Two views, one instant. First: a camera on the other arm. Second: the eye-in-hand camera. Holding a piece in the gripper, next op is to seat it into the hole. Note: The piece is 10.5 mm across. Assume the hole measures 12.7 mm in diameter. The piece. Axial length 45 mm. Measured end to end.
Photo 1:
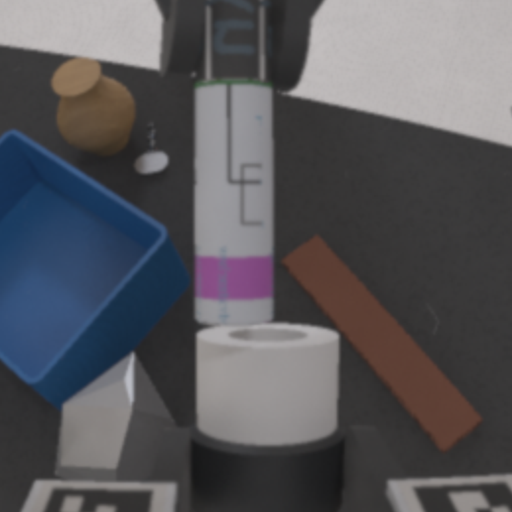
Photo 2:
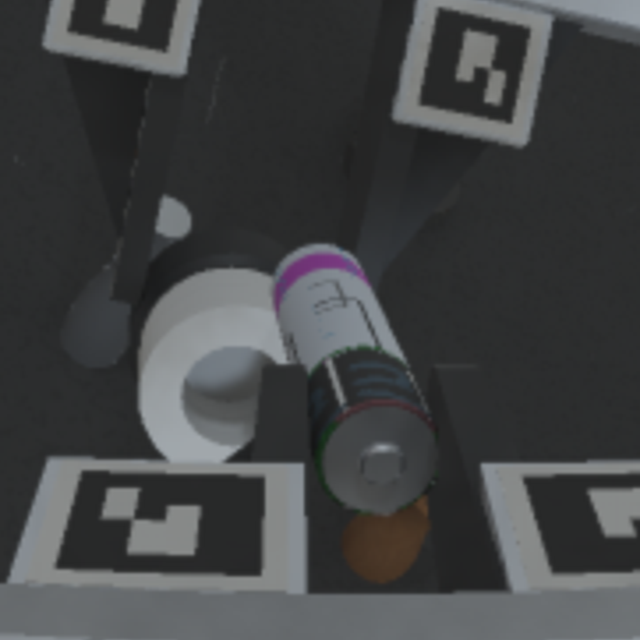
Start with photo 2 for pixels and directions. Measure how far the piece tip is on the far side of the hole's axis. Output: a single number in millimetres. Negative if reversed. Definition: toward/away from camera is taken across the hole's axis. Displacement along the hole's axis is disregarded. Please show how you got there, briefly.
Photo 2: tip at [318, 288], hole at [236, 396]
Photo 1: tip at [234, 321], hole at [267, 334]
Let g be the gap along the axis, d the offset away from photo 2's camera, and s the offset to the right in photo 2
s ≈ 11.8 mm
In photo 2 it looks -10.4 mm out along the axis: 0.38 g + 0.92 d - 0.09 s = -10.4
In photo 1 it looks 1.8 mm out along the axis: 0.99 g + 0.15 d - 0.08 s = 1.8
Solving: g = 4.6 mm, d = -12.0 mm
=> -12.0

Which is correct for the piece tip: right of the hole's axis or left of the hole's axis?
right

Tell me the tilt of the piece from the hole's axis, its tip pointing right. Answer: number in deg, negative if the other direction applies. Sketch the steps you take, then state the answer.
Tip at [318, 288]
30 mm back along its center line: [356, 394]
If it were straight, that would be at [355, 391]
The difference has a component of 0.7 px right
At about 11.14 px/mm, that's 0.7 / 11.14 = 0.1 mm
Its tail end leans asin(0.1 / 30) = 0° that way
=> 0

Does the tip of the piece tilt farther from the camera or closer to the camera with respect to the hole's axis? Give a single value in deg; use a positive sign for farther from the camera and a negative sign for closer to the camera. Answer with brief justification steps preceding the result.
Tip at [318, 288]
30 mm back along its center line: [356, 394]
If it were straight, that would be at [355, 391]
The difference has a component of 3.2 px farther from the camera
At about 10.16 px/mm, that's 3.2 / 10.16 = 0.3 mm
Its tail end leans asin(0.3 / 30) = 1° that way, so its tip points closer to the camera
=> -1
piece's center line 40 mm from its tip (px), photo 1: [232, 28]
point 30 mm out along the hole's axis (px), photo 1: [268, 142]
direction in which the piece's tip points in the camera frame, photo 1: [0.01, 1.00, 0.10]
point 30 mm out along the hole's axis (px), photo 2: [253, 514]
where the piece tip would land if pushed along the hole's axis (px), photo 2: [313, 276]
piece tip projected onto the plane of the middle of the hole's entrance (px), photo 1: [234, 354]
